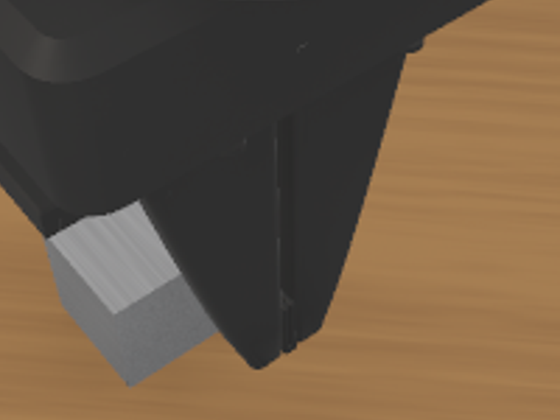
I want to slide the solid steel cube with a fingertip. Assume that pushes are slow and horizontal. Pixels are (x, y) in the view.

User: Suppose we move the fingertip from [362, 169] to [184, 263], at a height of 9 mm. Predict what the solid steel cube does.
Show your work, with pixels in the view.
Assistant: In the view, it goes mostly left.
The center of mass is at [141, 276]. Projected to the push's height, it's at [143, 287].
The push's line passes through the center of mass.
Pushing left, through the center of mass, slides it with almost no turn.
Answer: It slides along with almost no turn.
